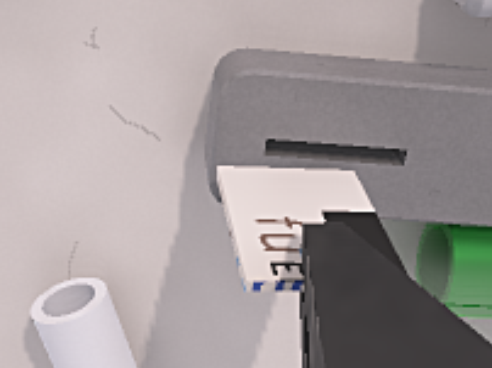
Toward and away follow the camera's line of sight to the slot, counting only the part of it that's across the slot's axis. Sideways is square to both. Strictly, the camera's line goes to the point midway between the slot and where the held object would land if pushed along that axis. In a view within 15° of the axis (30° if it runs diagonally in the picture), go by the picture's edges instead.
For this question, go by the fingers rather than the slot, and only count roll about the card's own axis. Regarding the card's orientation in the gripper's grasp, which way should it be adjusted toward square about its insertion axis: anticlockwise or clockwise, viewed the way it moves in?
Anticlockwise

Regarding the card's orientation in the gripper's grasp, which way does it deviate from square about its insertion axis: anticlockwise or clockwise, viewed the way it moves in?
Clockwise

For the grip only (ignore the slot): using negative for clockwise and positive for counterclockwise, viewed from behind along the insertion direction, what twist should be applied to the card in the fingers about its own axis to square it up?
6°

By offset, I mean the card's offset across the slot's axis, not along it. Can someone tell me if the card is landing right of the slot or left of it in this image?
It's landing left of it.

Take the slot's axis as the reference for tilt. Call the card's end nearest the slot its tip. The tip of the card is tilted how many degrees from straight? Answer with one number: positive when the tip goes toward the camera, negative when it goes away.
+8°

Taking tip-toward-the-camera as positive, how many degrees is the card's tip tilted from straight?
8 degrees

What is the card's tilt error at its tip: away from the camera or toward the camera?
The tip is off by 8° toward the camera.
